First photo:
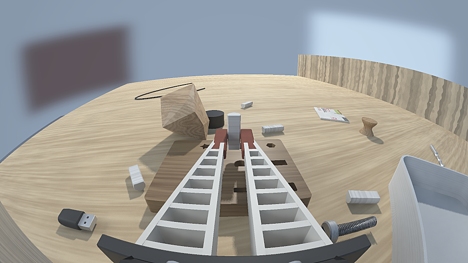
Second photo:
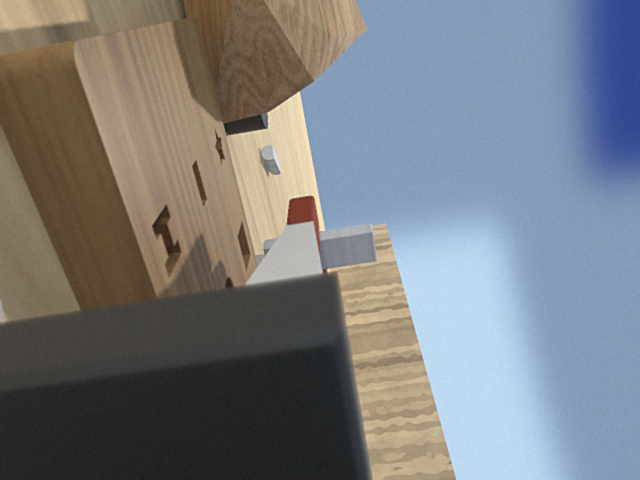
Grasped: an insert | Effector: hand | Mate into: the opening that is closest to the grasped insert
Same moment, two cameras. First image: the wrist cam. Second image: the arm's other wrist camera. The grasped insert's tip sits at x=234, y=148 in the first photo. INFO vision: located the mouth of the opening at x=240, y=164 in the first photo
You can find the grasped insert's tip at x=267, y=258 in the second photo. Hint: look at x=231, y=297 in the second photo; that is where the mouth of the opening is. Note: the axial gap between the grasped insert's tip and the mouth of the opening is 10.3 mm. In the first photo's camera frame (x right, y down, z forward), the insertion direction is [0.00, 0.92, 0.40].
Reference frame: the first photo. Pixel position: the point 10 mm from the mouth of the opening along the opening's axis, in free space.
x=241, y=153
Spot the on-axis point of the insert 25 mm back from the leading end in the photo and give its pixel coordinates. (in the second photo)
x=356, y=244
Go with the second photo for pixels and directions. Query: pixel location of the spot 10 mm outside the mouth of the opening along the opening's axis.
x=268, y=292
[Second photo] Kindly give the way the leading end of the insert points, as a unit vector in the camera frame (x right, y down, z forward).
[-0.99, 0.16, 0.07]
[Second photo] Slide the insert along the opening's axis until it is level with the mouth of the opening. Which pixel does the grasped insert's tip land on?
x=231, y=264
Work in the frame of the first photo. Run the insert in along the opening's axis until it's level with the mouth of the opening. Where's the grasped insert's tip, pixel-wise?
x=233, y=158
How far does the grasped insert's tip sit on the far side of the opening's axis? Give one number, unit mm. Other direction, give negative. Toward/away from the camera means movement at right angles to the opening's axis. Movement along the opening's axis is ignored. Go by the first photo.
8.7
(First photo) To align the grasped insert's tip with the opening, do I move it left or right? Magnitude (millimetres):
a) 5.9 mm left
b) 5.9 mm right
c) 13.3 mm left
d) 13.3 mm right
b
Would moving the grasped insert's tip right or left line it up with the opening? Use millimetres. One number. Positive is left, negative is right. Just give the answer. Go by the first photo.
-5.9
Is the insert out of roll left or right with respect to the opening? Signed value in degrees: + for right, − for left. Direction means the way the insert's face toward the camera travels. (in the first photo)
-2
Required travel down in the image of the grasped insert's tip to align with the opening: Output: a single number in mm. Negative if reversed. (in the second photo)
9.0
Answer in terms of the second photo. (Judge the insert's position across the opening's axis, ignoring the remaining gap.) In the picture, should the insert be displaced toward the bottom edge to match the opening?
Yes
